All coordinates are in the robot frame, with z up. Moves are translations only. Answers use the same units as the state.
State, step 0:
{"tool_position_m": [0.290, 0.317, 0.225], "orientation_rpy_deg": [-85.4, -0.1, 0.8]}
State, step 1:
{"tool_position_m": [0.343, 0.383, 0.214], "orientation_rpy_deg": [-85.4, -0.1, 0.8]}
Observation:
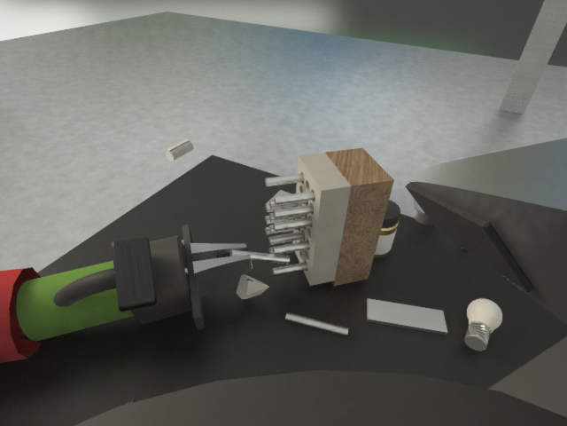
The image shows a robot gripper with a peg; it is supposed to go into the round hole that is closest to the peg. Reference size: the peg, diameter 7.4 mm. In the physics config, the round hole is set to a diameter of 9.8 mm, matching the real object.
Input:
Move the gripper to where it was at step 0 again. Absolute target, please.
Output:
[0.290, 0.317, 0.225]
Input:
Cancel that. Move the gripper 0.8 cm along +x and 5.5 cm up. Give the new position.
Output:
[0.351, 0.383, 0.269]
